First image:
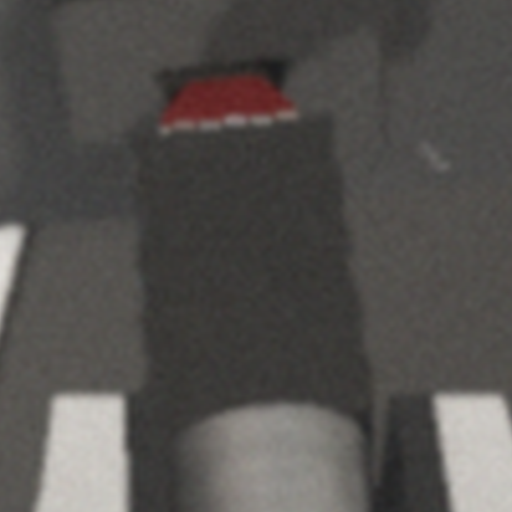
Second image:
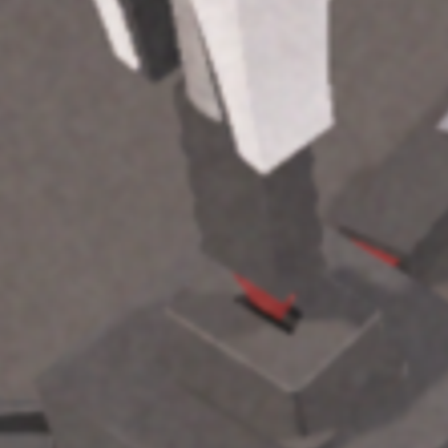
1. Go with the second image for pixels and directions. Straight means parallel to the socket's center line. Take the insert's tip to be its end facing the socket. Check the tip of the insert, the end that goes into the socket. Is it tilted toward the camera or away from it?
Toward the camera
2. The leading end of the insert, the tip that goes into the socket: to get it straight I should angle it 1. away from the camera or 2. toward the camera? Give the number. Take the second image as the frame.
1
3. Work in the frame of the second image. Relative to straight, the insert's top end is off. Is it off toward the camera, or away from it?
away
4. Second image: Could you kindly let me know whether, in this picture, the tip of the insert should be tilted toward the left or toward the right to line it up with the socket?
The tip should be tilted toward the right.
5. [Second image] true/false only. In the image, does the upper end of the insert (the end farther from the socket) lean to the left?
false
